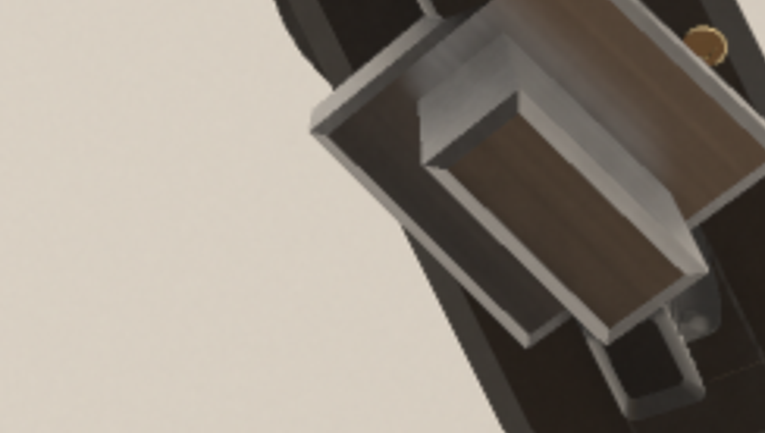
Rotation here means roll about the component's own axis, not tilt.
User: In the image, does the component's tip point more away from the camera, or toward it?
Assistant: Toward
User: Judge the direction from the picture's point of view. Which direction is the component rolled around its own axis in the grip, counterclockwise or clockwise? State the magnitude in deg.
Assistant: 18.3 degrees counterclockwise
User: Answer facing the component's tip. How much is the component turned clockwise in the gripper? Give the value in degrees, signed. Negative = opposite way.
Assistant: -18.3
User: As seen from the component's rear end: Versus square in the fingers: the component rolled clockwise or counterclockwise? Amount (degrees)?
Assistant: 18.3 degrees clockwise
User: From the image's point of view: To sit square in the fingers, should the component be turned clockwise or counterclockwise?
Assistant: Clockwise
